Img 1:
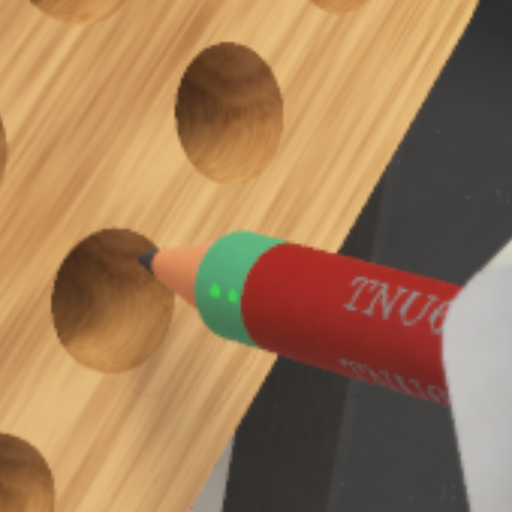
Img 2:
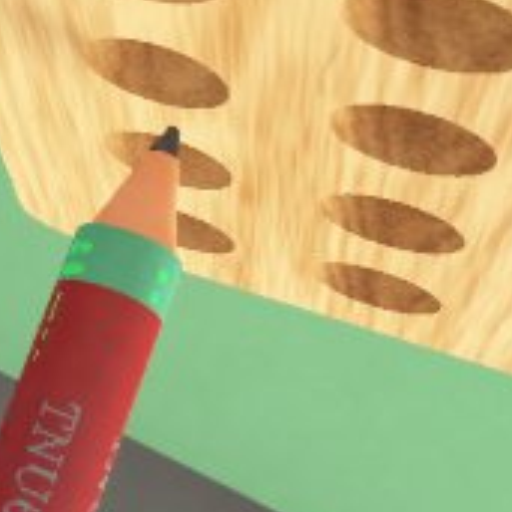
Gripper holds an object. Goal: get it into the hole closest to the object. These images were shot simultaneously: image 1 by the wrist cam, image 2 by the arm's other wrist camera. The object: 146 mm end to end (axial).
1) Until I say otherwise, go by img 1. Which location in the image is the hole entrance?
(115, 301)
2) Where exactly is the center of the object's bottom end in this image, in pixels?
(141, 258)
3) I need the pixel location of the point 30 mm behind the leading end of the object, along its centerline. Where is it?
(382, 325)
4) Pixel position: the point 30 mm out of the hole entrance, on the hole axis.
(356, 356)
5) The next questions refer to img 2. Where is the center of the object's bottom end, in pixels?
(173, 128)
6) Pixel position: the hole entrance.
(154, 74)
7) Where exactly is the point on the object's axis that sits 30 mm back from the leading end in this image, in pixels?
(64, 420)
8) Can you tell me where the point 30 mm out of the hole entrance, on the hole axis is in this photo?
(47, 370)
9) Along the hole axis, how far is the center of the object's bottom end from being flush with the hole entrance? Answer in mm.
3.3 mm
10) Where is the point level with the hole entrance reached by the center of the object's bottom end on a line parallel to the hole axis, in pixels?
(184, 97)
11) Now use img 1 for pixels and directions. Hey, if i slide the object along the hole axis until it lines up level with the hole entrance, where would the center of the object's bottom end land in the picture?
(117, 252)
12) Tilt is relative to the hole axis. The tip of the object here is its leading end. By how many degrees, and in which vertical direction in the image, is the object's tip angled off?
3° up
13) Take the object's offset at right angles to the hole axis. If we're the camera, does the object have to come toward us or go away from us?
away from us
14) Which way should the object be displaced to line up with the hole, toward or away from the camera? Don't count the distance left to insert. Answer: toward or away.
away
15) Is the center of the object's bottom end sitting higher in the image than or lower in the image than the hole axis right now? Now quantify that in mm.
Higher, 4.6 mm
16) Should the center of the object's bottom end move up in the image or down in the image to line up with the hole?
Down
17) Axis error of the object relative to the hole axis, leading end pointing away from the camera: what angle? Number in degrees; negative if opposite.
1
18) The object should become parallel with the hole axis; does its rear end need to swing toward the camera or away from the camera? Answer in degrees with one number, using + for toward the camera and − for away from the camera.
-1
